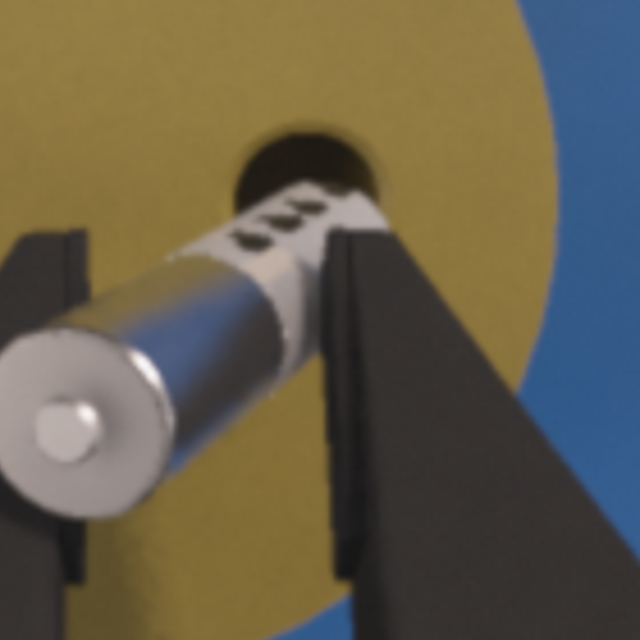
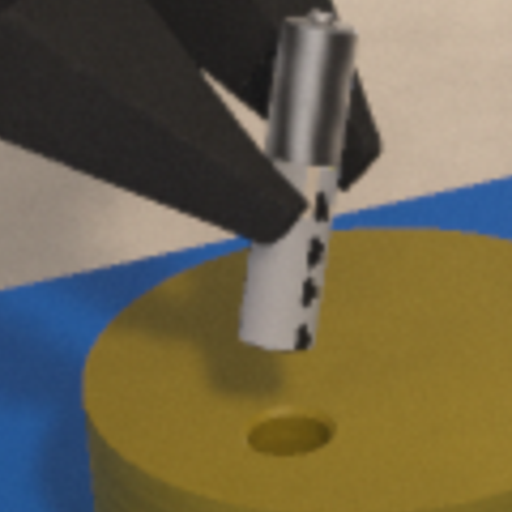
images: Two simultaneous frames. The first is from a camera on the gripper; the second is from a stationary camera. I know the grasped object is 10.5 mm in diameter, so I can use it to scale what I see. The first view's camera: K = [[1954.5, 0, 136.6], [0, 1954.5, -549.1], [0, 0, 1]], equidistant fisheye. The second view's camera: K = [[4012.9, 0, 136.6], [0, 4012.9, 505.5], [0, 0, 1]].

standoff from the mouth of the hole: 13.5 mm
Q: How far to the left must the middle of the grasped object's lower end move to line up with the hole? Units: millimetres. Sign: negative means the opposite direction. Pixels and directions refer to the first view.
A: 0.0
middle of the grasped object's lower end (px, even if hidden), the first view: (323, 252)
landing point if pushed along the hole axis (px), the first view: (306, 218)
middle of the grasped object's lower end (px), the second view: (275, 343)
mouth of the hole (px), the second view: (288, 430)
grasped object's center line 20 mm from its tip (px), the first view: (230, 318)
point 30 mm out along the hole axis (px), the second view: (274, 238)
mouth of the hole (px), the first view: (307, 205)
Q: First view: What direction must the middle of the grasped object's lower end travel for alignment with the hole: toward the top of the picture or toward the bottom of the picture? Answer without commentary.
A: up
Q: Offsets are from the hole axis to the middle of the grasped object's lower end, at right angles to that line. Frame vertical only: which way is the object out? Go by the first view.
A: Toward the bottom
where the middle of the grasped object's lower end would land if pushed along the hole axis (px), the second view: (282, 428)
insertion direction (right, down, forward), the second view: [0.08, 0.85, 0.52]
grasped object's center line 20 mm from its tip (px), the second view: (296, 199)
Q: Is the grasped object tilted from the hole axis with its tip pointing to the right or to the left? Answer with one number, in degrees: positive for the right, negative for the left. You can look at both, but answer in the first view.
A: +22
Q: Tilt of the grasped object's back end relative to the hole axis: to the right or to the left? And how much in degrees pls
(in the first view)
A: 22 degrees left
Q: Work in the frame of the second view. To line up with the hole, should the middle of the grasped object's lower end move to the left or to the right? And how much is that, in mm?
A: 0.9 mm right
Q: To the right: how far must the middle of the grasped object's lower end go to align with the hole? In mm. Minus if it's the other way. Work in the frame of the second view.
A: +0.9
